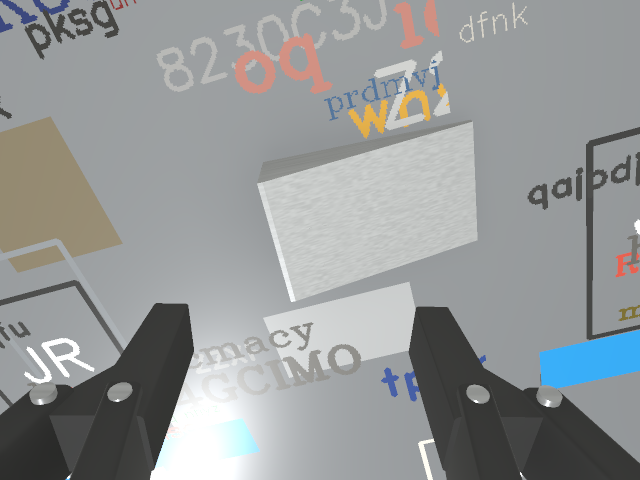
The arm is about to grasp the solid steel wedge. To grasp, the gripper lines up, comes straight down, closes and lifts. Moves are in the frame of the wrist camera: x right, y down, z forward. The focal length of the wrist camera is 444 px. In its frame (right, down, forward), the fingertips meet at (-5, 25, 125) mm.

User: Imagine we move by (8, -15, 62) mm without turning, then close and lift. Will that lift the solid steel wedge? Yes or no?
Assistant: No

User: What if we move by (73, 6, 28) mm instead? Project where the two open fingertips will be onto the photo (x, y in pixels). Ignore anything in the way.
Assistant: (427, 329) and (604, 331)

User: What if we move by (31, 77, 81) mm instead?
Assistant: (309, 461) and (442, 461)

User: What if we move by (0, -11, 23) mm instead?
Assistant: (211, 280) and (397, 283)

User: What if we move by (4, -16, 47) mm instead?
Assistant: (236, 262) and (396, 265)

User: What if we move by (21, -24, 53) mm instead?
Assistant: (282, 241) and (436, 244)

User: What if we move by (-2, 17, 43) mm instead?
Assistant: (218, 350) and (382, 351)

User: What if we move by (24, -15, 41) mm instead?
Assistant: (286, 264) and (452, 267)
